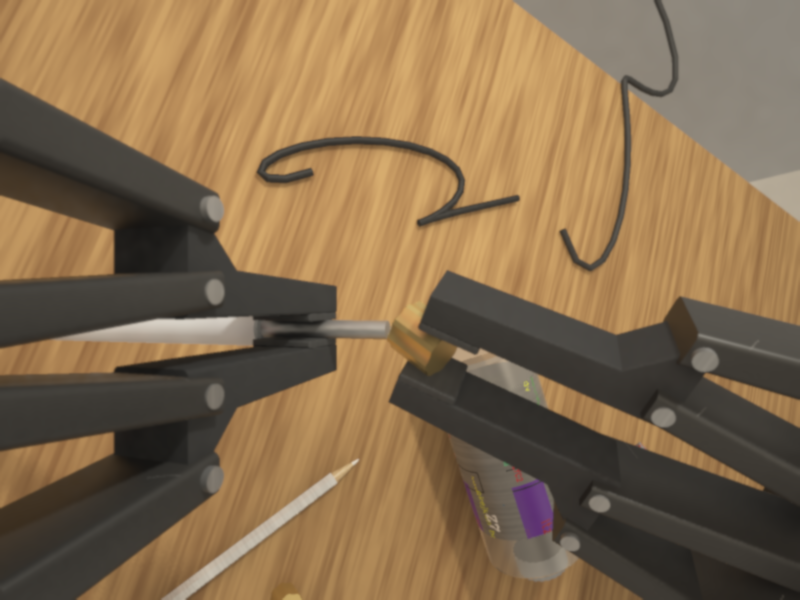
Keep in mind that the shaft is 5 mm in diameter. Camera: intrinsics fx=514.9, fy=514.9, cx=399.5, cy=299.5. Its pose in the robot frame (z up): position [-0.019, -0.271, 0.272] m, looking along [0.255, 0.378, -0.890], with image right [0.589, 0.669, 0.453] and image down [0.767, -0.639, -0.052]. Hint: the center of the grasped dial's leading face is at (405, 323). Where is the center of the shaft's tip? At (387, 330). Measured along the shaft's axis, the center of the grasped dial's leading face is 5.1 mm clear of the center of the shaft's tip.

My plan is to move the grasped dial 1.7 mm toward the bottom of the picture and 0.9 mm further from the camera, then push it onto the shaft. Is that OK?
Not yet. Tilt the grasped dial's back end 32.0° toward the top of the picture and 14.7° further from the camera, pivoting on its leading end. Then make that move, and guide it straight on.
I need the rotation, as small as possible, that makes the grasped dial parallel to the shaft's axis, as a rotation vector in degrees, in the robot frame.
[-24, -8, 24]
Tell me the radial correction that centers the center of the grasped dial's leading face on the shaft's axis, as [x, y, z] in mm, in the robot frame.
[1.7, -0.7, -0.7]
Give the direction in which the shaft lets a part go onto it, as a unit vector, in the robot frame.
[-0.50, -0.54, -0.68]
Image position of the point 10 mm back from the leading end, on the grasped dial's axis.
(434, 345)
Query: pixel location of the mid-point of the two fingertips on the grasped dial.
(417, 335)
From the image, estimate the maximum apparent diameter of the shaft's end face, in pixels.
19 px
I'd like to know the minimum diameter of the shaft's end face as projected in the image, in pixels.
6 px
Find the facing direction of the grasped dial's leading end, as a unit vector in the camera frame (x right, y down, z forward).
[-0.72, -0.52, 0.46]
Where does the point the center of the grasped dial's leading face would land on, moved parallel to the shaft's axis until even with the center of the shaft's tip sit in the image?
(386, 323)
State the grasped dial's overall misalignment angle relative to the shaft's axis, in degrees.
34.9°
